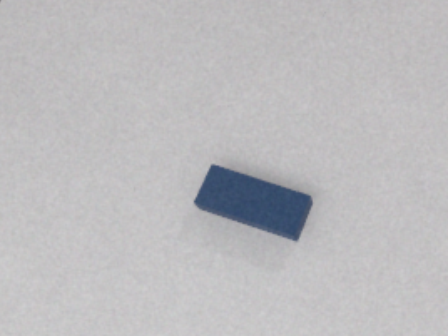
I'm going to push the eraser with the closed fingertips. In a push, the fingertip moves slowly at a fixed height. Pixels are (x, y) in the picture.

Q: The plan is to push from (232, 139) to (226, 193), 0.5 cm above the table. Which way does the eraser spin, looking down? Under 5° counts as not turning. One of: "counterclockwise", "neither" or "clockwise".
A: counterclockwise
